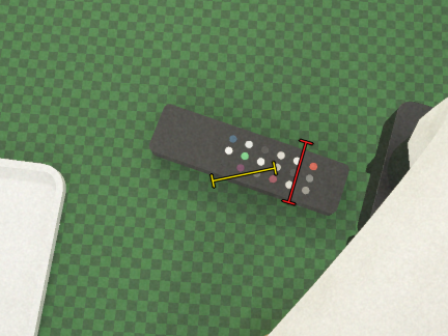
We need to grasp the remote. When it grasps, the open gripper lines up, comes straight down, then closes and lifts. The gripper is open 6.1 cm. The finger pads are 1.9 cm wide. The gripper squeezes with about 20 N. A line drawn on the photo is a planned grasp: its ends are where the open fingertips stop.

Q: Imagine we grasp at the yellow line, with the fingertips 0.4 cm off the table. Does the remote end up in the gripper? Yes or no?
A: No
